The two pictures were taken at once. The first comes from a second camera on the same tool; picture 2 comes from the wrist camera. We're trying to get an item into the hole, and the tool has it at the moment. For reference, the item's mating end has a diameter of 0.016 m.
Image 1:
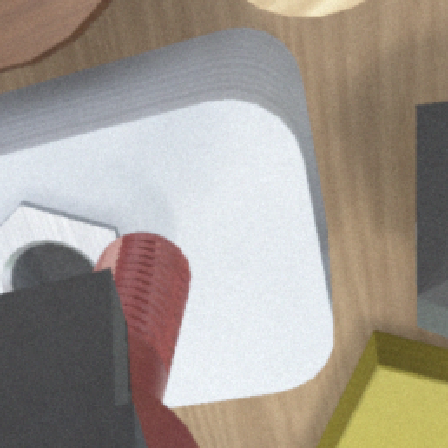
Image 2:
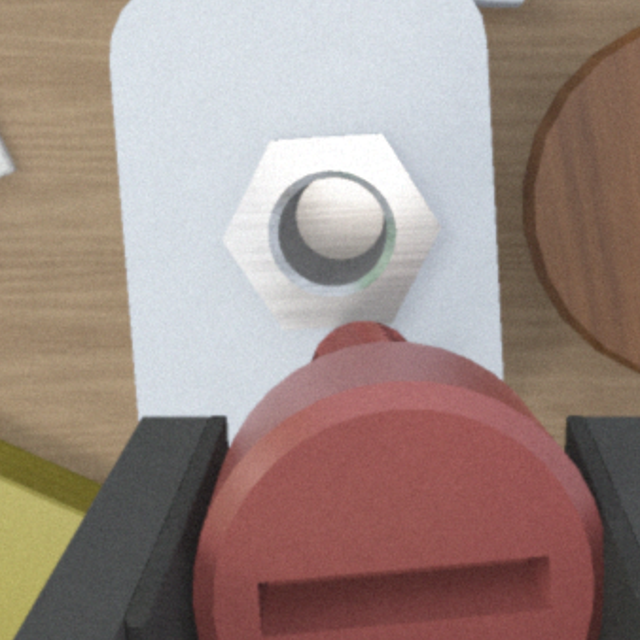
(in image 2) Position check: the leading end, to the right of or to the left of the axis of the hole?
Right
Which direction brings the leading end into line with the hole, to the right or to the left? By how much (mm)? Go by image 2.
Left, 4.7 mm
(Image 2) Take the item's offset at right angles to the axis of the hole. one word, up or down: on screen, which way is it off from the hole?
down
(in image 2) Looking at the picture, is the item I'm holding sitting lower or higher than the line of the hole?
lower
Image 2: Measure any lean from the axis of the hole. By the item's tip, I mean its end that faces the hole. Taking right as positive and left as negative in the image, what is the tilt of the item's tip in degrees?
-3°
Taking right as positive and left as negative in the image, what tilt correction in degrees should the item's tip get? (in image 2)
3°
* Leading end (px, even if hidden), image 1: (144, 274)
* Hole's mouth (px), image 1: (53, 288)
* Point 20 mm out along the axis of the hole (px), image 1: (26, 351)
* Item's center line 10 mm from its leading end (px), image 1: (134, 304)
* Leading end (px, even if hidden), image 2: (363, 372)
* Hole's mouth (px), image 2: (332, 233)
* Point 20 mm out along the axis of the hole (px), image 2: (325, 247)
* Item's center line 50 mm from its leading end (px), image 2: (388, 504)
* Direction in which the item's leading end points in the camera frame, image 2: [-0.08, -0.07, 0.99]
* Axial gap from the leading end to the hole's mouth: 8.6 mm
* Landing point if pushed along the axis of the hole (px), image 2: (363, 359)
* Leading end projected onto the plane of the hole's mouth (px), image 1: (151, 249)
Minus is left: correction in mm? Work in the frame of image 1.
-13.9 mm
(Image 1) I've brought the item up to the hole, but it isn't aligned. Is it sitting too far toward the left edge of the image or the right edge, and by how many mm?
The right edge, 13.9 mm
